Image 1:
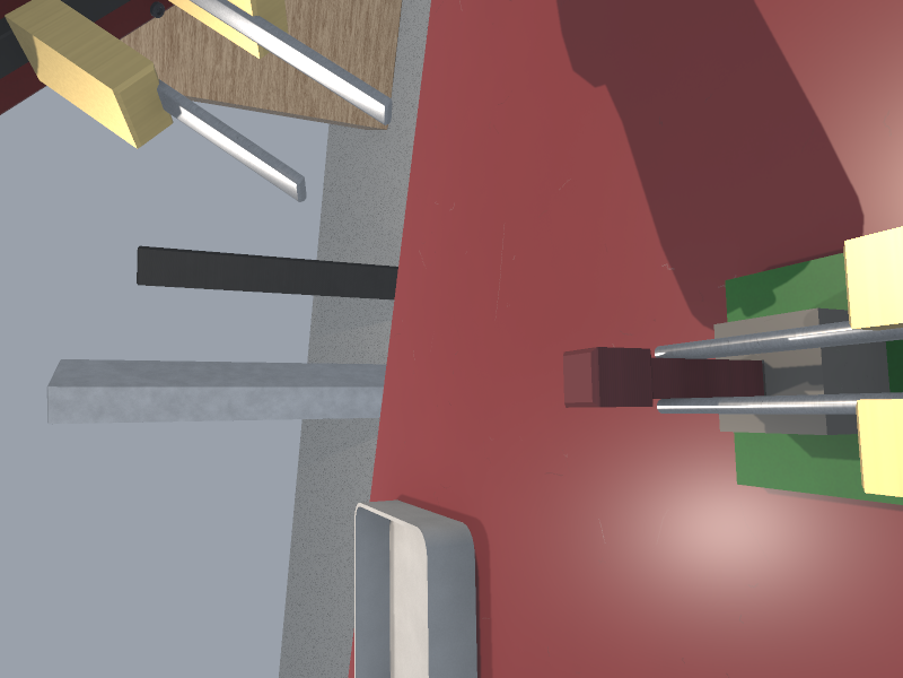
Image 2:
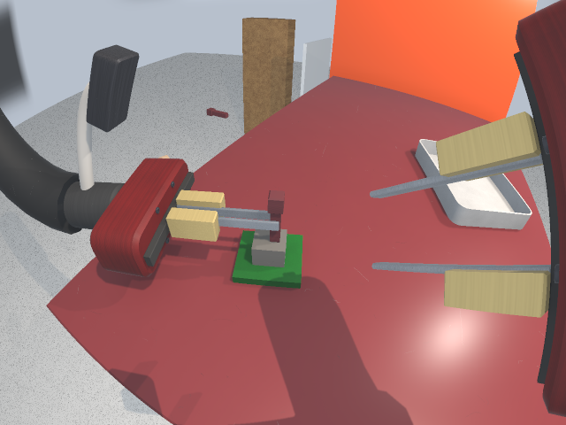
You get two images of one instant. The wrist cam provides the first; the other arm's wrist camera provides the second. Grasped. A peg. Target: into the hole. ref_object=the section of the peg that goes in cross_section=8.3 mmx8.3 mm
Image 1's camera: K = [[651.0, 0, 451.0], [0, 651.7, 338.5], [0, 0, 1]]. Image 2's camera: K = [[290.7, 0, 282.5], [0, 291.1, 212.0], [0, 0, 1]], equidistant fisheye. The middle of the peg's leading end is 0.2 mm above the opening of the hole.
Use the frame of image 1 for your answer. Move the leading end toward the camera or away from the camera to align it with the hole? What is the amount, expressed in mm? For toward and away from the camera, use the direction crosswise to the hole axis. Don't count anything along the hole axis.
0.1 mm toward
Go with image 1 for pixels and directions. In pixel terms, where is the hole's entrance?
x=749, y=379
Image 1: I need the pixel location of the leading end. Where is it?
x=748, y=379
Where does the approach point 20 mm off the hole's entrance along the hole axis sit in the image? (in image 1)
x=682, y=379
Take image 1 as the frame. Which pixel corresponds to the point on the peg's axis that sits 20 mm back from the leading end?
x=681, y=379
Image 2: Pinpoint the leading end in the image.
x=275, y=238
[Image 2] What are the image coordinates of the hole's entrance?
x=275, y=238
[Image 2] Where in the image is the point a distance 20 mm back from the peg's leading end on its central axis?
x=275, y=221
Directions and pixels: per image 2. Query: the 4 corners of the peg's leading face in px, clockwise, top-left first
x=270, y=234, x=280, y=235, x=279, y=242, x=269, y=241
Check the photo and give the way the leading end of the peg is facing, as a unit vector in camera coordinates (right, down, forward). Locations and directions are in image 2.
[-0.04, 0.75, 0.66]
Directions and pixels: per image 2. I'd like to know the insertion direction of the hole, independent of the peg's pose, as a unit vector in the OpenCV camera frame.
[-0.04, 0.75, 0.66]
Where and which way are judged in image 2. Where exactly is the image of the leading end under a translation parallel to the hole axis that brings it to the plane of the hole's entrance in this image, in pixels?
x=275, y=238
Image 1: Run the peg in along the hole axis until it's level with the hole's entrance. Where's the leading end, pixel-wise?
x=749, y=379
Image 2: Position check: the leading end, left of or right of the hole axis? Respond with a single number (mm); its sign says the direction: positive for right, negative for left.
+0.1
